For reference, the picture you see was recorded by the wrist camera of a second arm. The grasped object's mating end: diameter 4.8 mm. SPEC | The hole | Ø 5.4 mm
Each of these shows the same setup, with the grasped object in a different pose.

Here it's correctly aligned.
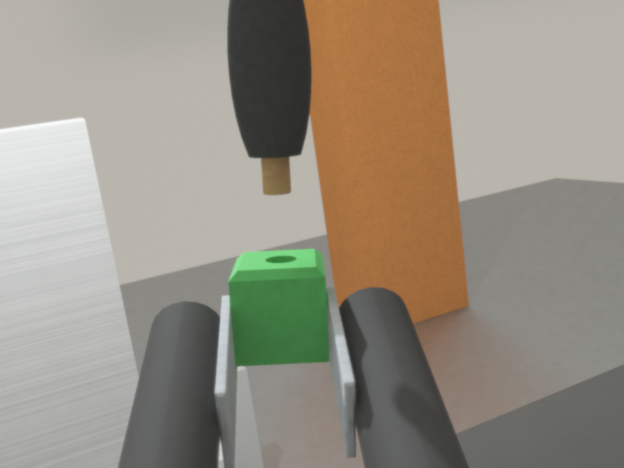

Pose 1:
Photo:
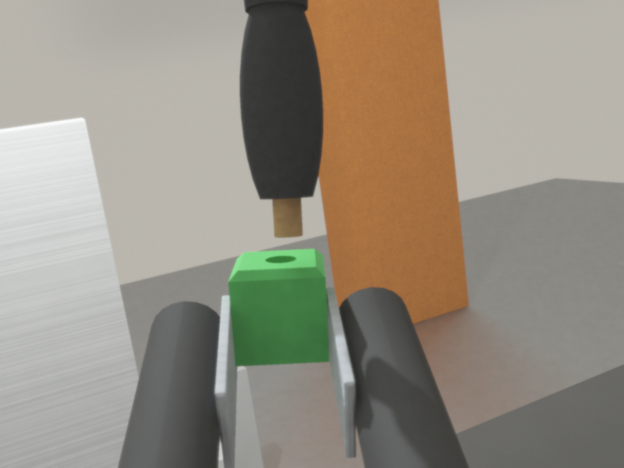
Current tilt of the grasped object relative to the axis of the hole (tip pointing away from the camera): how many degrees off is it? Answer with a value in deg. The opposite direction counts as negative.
-8

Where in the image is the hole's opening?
(280, 259)

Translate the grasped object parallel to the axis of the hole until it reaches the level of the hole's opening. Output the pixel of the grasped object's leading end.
(290, 264)

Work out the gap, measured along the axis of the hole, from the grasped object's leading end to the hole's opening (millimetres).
4.7 mm

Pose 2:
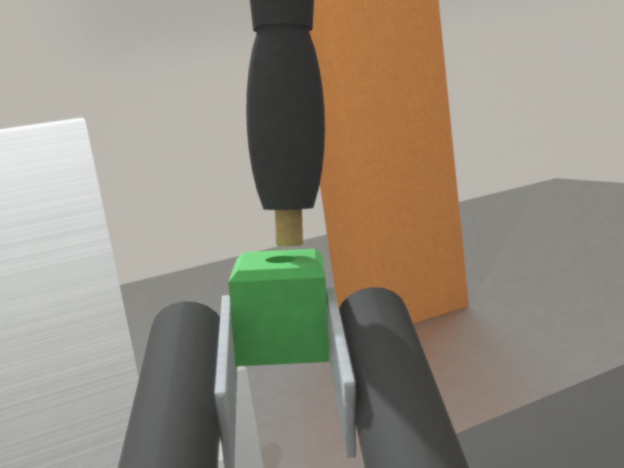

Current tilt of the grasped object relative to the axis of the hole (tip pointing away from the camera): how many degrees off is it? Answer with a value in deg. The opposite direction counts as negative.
-6

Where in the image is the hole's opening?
(280, 259)

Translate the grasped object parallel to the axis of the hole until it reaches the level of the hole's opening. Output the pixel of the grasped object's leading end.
(290, 255)

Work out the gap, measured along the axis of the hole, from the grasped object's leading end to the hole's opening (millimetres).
2.0 mm

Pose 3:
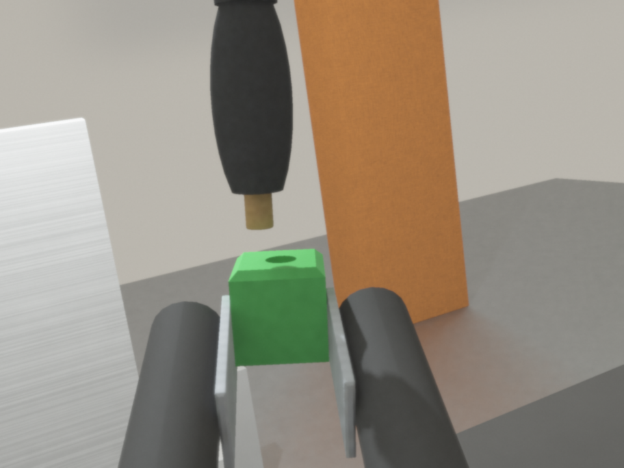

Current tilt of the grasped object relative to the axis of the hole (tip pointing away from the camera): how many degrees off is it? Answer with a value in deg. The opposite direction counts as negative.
0

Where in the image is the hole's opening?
(280, 259)

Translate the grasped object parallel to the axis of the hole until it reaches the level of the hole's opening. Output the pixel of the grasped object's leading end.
(261, 258)

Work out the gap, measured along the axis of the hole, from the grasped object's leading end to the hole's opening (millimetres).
5.5 mm

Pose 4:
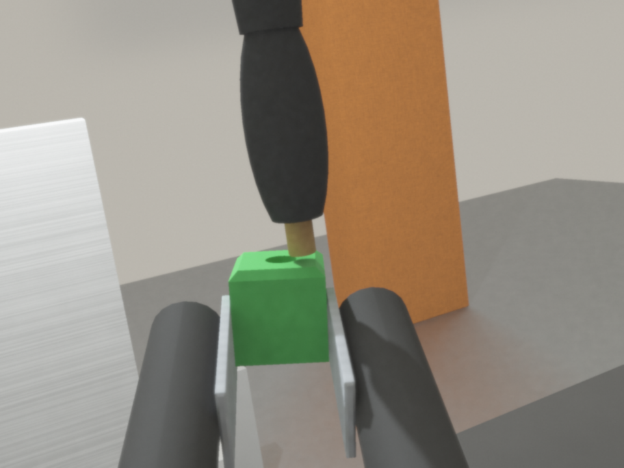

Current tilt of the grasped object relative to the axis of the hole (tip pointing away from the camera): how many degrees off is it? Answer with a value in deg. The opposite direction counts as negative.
2

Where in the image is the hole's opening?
(280, 259)

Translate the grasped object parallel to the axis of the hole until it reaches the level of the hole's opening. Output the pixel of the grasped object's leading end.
(302, 259)

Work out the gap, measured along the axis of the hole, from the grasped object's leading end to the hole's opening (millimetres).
1.1 mm

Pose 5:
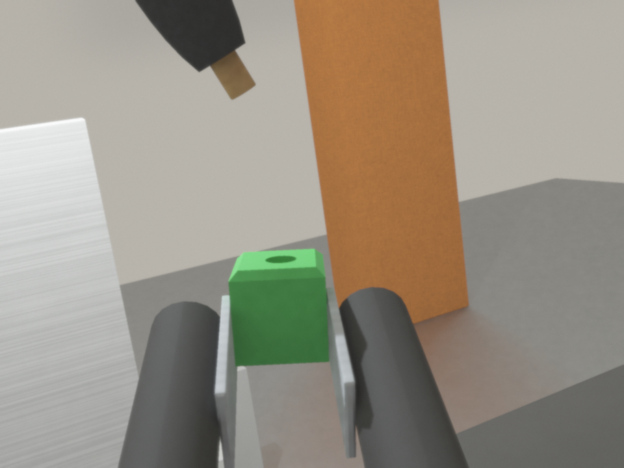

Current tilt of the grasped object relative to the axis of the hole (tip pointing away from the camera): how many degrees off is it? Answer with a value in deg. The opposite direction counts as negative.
5

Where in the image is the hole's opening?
(280, 259)

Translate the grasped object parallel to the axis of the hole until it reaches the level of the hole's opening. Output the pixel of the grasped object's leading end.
(254, 262)

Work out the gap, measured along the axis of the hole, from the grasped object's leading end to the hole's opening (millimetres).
28.3 mm

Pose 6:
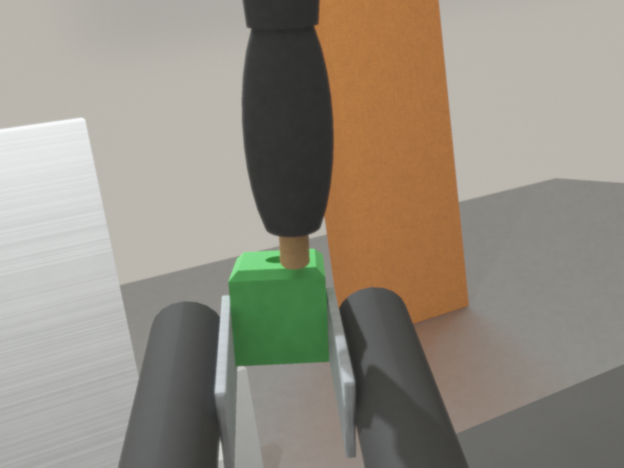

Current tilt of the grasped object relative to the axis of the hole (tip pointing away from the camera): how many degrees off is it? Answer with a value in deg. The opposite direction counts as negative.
11

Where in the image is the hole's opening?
(280, 259)

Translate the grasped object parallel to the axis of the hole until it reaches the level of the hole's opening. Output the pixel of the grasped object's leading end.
(295, 270)

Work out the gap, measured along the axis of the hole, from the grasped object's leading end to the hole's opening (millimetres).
1.2 mm

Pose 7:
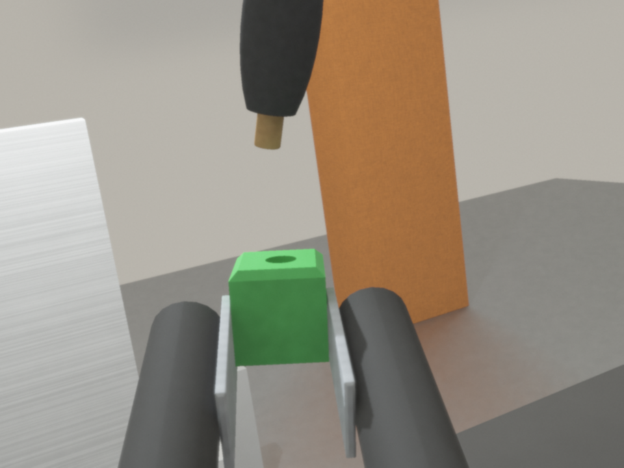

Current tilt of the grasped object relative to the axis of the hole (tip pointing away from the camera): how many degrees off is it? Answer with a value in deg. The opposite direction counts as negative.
9

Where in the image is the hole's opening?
(280, 259)

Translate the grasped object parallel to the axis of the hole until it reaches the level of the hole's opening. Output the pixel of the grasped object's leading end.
(273, 248)

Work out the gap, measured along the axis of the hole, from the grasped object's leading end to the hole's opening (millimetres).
18.7 mm
